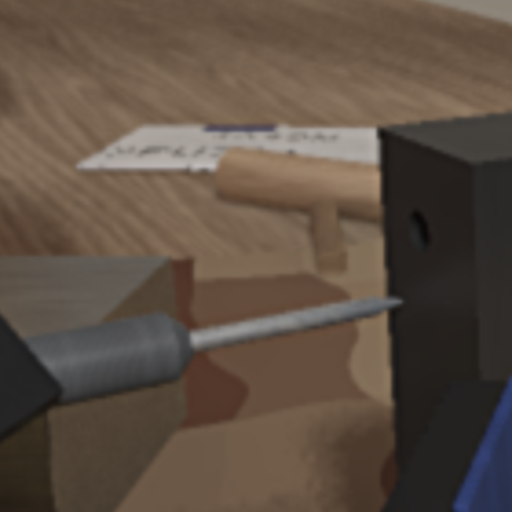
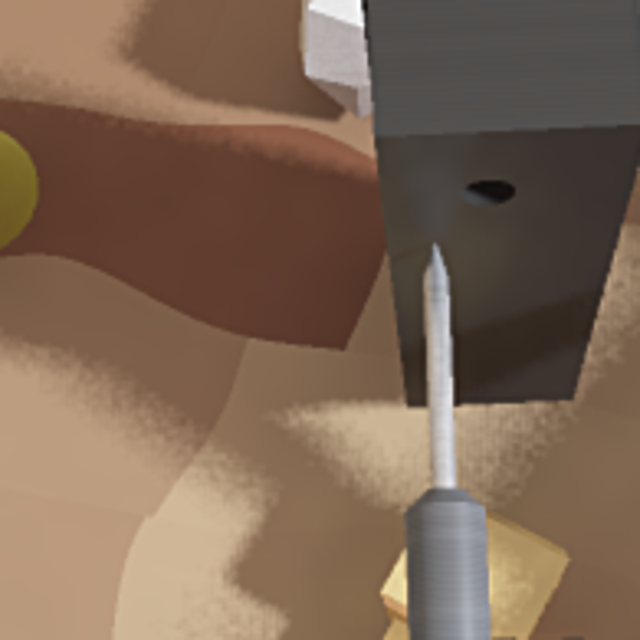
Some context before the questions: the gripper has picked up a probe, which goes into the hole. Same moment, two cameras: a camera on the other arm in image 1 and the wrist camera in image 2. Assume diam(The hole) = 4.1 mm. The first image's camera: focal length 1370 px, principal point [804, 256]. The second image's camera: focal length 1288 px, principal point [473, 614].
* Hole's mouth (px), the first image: [419, 231]
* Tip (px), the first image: [402, 300]
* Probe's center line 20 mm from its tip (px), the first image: [195, 342]
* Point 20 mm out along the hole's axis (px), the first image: [206, 267]
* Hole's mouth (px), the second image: [488, 193]
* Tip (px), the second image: [434, 244]
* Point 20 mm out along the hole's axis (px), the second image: [504, 449]
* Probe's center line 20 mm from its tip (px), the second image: [443, 483]
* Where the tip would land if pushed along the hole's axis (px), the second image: [434, 243]
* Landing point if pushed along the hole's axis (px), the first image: [403, 300]
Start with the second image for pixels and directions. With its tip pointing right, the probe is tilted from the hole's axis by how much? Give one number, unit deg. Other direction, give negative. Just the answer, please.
+1
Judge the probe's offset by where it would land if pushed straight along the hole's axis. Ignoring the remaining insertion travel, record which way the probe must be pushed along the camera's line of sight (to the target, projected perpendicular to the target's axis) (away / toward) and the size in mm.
Toward, 8 mm
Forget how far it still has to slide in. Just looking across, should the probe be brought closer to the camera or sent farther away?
closer
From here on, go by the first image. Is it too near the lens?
No
